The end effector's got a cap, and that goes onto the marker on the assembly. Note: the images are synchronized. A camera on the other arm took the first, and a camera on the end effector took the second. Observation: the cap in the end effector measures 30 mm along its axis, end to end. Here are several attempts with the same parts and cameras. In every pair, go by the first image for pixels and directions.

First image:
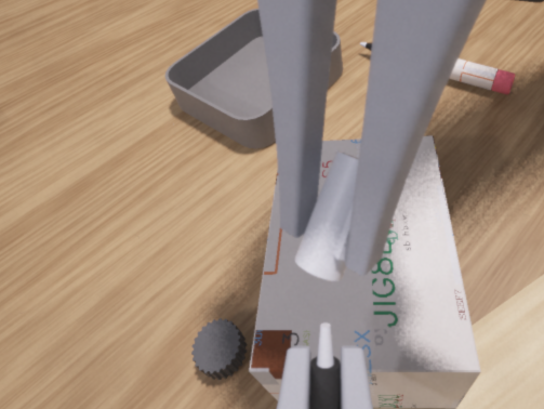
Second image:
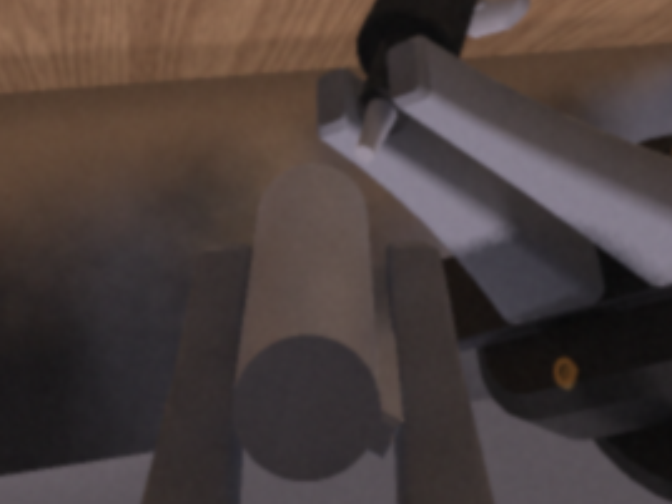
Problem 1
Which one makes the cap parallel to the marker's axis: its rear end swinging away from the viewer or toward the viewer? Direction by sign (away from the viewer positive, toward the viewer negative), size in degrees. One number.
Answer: 0
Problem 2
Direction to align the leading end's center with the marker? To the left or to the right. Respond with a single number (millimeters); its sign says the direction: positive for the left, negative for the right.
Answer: -1.9
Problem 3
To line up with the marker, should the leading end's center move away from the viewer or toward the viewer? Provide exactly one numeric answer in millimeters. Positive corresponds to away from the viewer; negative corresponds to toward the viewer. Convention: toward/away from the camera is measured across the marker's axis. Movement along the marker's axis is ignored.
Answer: -2.2
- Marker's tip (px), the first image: (325, 325)
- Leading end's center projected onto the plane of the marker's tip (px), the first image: (318, 321)

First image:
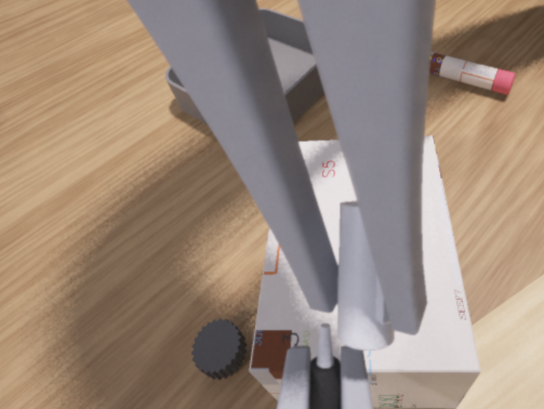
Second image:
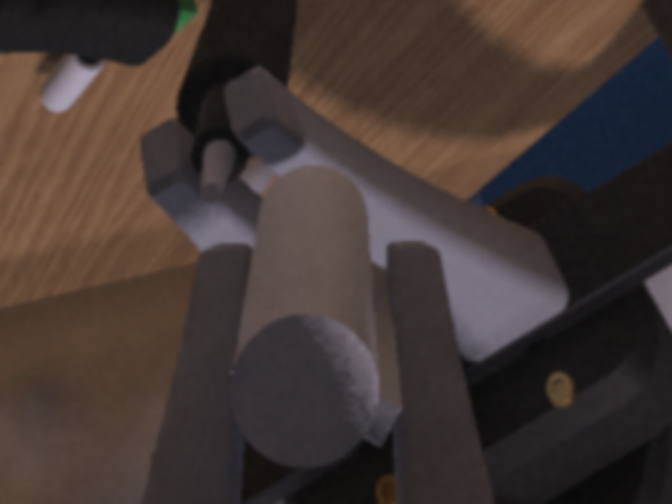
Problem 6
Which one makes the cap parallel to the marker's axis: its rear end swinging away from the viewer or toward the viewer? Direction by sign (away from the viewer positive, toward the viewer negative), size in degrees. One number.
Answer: -3
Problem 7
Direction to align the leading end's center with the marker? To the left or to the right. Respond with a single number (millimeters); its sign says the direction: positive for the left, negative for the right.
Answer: 9.7
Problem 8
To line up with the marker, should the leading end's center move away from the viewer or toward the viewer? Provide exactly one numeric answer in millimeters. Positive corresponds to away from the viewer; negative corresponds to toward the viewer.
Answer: 8.4
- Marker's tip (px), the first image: (325, 325)
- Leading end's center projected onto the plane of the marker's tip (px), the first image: (365, 343)

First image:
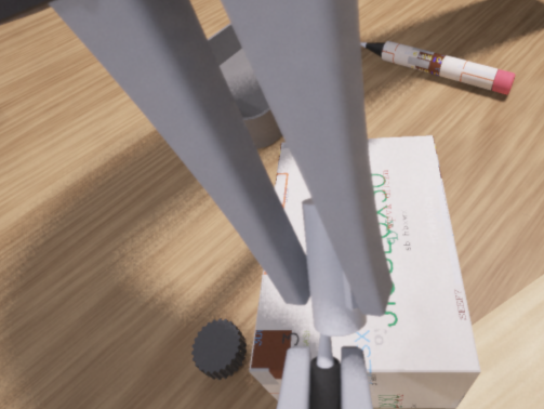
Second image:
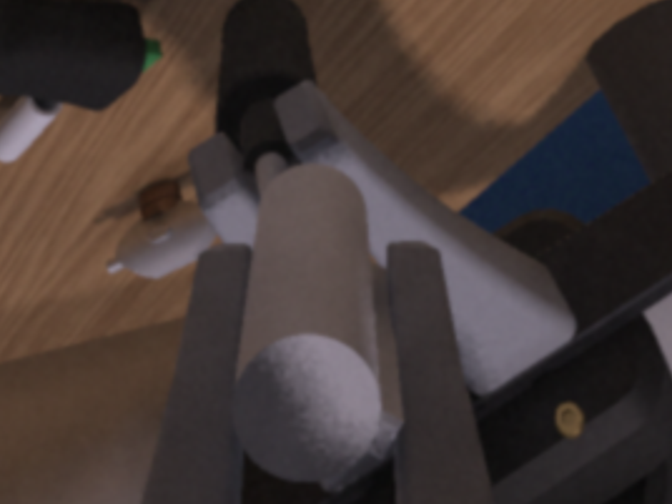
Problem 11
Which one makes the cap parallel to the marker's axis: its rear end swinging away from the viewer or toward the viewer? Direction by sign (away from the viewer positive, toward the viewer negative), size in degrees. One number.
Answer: 1
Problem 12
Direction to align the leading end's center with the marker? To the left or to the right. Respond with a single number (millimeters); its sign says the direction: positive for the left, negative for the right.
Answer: 3.8
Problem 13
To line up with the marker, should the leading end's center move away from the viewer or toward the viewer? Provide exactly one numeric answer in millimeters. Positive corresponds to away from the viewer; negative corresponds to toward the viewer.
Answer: 3.1
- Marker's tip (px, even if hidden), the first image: (325, 325)
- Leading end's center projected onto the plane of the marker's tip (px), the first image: (340, 331)

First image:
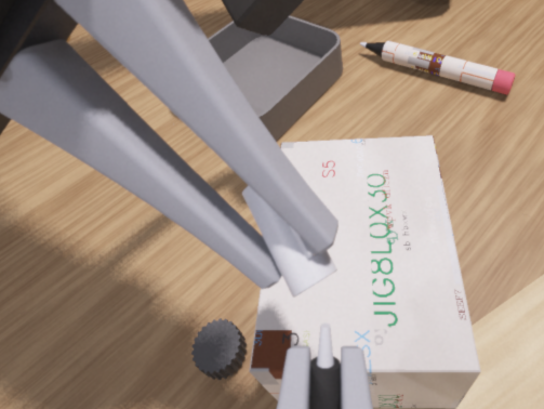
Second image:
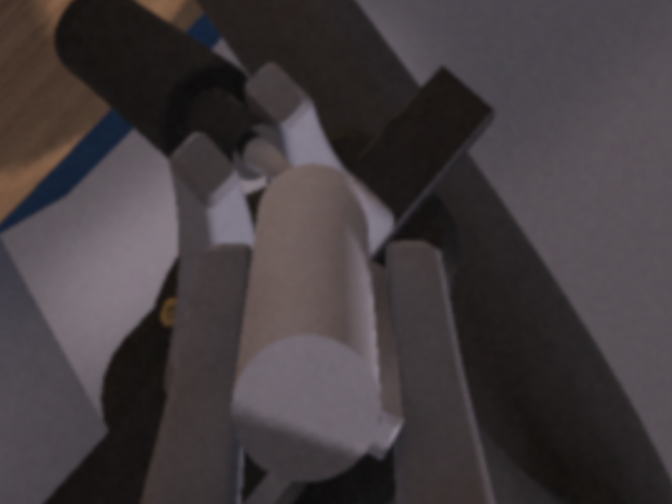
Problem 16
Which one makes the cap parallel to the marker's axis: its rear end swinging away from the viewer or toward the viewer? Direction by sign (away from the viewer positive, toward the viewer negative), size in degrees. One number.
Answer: -20
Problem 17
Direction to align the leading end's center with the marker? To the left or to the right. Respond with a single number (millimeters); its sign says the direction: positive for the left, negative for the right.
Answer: -2.4
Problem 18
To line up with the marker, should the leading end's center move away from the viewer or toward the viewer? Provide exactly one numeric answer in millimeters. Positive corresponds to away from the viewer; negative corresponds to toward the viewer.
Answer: -2.0
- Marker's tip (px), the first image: (325, 325)
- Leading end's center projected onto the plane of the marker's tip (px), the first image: (315, 321)

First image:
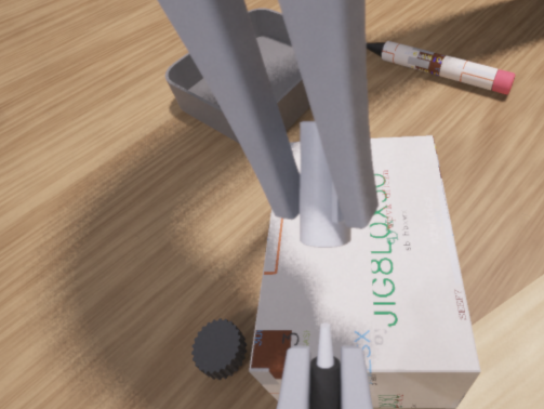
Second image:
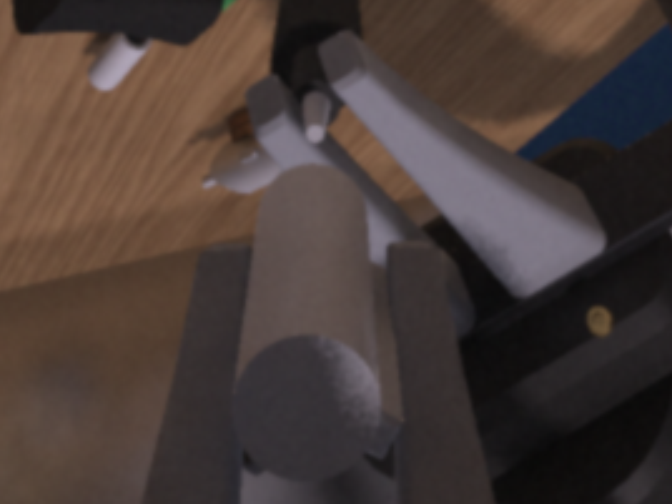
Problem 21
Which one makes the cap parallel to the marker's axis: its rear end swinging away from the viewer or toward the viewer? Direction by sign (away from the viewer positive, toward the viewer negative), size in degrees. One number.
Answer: 0
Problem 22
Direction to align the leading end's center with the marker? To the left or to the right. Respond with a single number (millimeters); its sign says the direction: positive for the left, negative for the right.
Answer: 0.0
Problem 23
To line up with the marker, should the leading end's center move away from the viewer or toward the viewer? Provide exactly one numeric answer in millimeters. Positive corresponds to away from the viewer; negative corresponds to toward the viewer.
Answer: 0.0
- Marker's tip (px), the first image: (325, 325)
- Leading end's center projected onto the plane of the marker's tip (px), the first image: (325, 325)
